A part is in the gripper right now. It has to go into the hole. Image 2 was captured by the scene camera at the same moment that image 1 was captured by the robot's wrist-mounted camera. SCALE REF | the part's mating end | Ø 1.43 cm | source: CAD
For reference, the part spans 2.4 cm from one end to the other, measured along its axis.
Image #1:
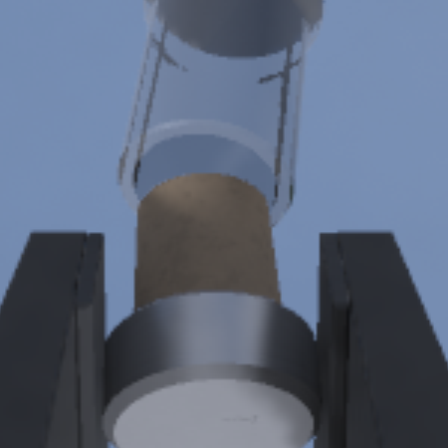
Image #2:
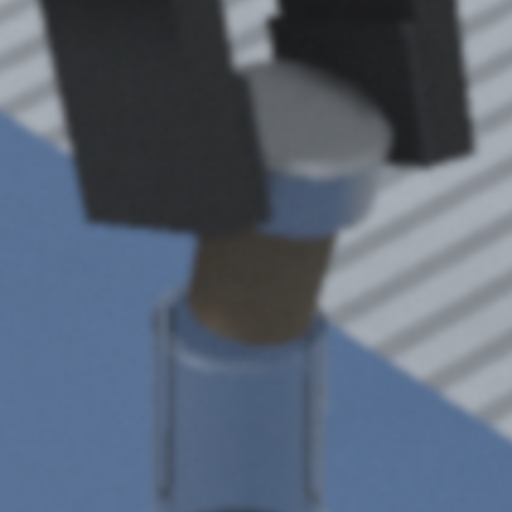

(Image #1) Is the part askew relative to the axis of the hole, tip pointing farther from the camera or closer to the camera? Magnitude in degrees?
Closer, 5 degrees
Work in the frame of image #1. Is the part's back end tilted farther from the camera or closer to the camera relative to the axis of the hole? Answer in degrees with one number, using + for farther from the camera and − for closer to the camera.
5
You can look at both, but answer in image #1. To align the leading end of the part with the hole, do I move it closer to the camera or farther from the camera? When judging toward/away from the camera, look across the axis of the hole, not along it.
Closer
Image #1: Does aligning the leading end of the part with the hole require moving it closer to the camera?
Yes
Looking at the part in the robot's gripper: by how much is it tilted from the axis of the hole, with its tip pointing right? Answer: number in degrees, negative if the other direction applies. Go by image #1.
-9
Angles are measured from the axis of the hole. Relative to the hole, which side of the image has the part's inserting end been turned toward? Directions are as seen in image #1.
Left
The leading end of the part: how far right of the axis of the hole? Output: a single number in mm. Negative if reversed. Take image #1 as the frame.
0.2
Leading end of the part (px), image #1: (202, 214)
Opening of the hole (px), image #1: (205, 186)
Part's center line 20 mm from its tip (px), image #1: (211, 388)
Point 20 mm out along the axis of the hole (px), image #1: (181, 342)
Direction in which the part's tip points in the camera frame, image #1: [-0.04, -0.75, 0.67]
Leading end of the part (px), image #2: (249, 307)
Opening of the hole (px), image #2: (239, 318)
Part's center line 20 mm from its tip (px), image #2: (287, 147)
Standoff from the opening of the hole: 2.3 mm
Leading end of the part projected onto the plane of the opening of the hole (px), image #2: (249, 325)
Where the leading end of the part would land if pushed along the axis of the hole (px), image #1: (205, 197)
